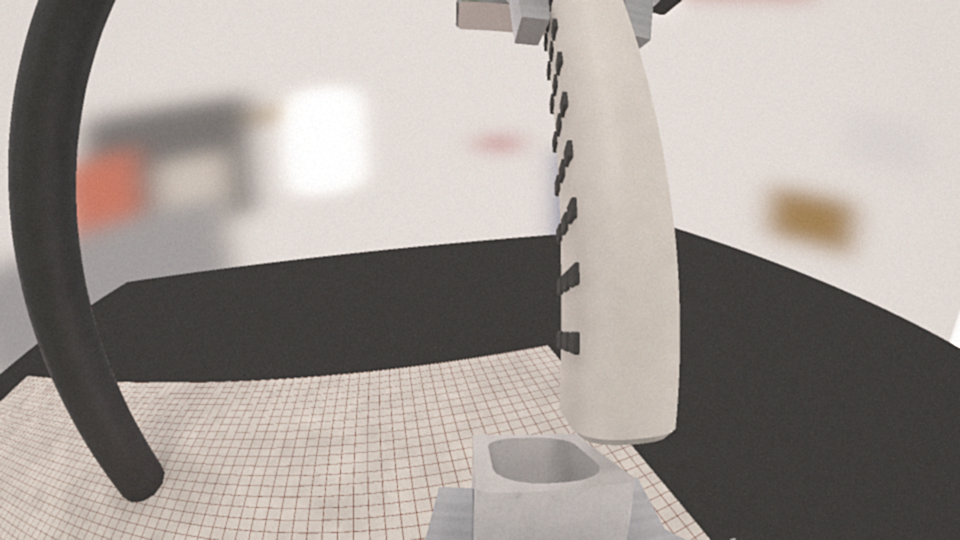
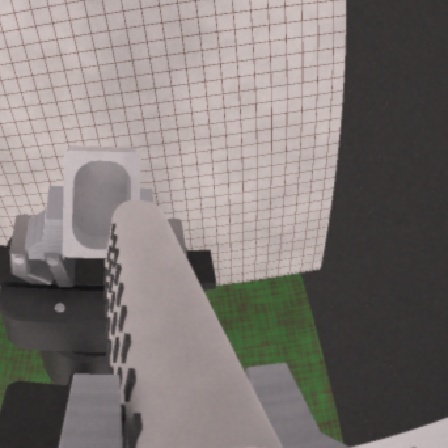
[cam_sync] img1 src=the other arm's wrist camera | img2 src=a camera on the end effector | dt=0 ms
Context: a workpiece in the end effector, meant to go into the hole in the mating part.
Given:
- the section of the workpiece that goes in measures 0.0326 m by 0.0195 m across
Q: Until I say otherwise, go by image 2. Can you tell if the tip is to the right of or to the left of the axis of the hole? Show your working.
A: Tip at (134, 241), hole at (101, 206)
Gap along the axis ≈ 9.7 mm
Pushed straight in, it lands at (132, 234)
Its miss has a component of 31.2 px to the right
Scale that way ≈ 2.57 px/mm
Offset = 31.2 / 2.57 = 12.1 mm
Answer: right
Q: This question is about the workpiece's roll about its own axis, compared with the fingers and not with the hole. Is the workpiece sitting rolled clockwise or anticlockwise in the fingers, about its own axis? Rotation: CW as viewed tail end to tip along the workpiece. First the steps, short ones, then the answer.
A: Across its tip, its midline runs from (112, 238) to (156, 243)
Square in the fingers, that would run from (112, 240) to (157, 241)
So it's rolled about 6° clockwise
Answer: clockwise
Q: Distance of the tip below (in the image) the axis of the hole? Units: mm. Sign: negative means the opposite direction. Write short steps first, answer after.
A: Tip at (134, 241), hole at (101, 206)
Gap along the axis ≈ 9.7 mm
Pushed straight in, it lands at (132, 234)
Its miss has a component of 28.6 px toward the bottom of the picture
Scale that way ≈ 2.47 px/mm
Offset = 28.6 / 2.47 = 11.6 mm
Answer: 11.6
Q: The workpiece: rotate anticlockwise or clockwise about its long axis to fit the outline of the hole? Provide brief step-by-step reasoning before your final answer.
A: Across its tip, its midline runs from (112, 238) to (156, 243)
Matched to the hole, that would run from (112, 240) to (157, 241)
So it's rolled about 6° clockwise
Answer: anticlockwise
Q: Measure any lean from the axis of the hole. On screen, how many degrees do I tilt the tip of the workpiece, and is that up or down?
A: 3°, down
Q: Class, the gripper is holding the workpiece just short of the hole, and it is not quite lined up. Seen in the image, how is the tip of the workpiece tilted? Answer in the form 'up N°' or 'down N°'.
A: up 3°
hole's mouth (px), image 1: (539, 455)
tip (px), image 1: (611, 422)
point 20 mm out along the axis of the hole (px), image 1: (542, 371)
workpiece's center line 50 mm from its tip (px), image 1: (607, 185)
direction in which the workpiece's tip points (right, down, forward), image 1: [-0.02, 0.99, -0.16]
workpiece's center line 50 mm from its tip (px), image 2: (149, 300)
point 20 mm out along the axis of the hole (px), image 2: (102, 218)
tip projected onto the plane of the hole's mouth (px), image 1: (607, 466)
